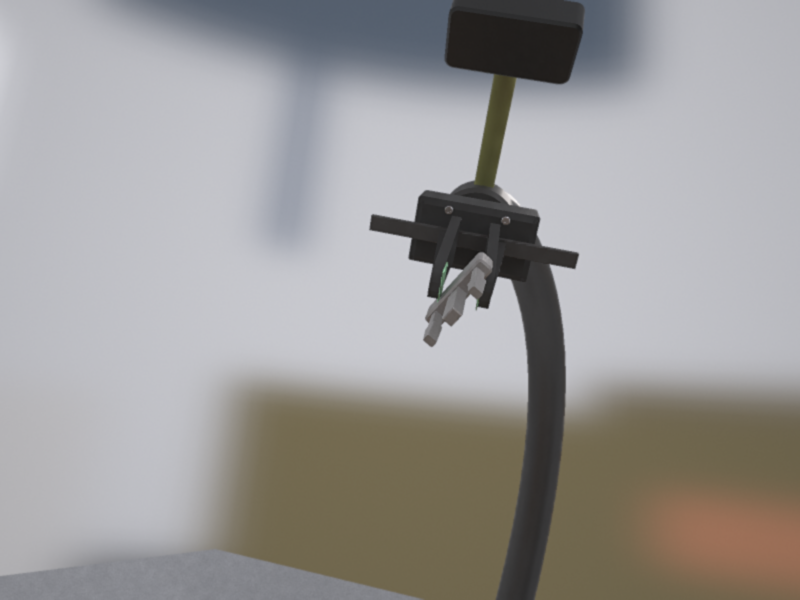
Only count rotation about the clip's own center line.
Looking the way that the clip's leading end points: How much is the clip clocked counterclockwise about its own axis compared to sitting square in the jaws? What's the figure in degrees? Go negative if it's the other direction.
31
